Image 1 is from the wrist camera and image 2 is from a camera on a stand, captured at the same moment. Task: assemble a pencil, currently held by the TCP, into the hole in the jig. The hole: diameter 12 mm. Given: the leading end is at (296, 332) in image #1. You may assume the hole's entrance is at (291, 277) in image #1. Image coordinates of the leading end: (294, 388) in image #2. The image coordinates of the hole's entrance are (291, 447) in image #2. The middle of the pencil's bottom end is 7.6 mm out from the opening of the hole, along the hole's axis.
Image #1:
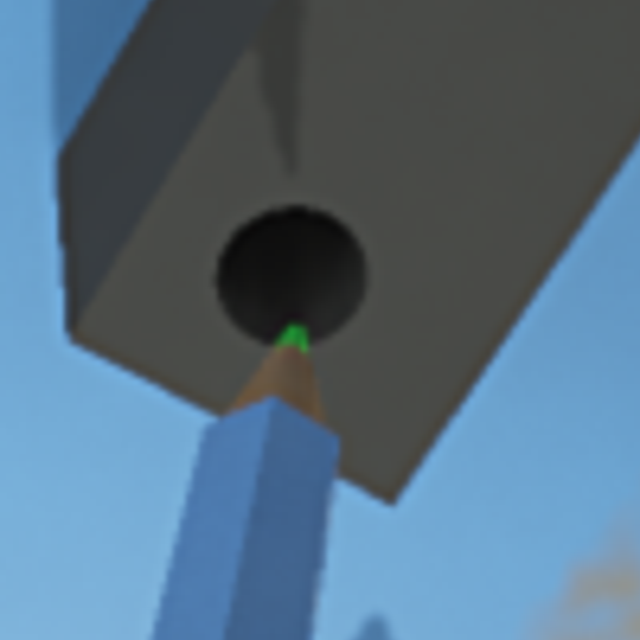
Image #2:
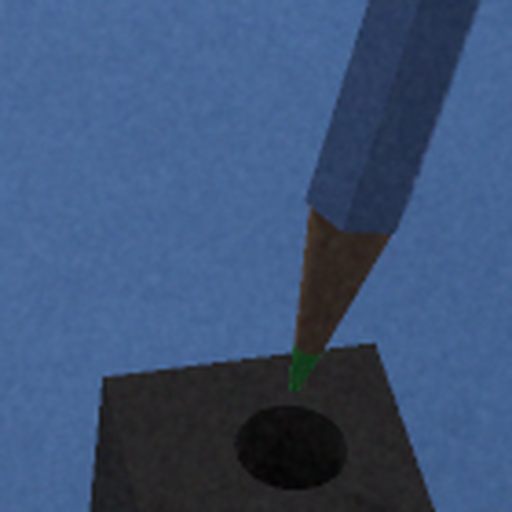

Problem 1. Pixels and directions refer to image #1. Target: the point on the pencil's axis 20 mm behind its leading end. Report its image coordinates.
(273, 444)
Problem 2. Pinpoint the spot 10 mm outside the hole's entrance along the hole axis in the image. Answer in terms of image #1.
(305, 328)
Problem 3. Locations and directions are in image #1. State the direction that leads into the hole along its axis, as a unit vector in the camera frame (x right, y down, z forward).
[-0.07, -0.42, 0.91]
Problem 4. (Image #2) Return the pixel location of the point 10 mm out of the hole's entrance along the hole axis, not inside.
(303, 382)
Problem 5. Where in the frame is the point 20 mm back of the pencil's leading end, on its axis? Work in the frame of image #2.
(346, 233)
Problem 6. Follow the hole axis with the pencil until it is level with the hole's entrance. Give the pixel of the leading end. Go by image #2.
(285, 438)
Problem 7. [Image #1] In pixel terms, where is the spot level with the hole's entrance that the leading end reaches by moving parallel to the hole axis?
(286, 293)
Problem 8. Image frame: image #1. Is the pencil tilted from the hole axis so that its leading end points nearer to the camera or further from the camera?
further
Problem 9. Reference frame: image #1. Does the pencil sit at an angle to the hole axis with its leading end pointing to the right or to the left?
right
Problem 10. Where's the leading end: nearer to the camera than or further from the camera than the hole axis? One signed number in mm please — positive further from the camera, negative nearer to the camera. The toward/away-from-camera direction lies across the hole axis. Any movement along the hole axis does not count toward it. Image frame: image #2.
1
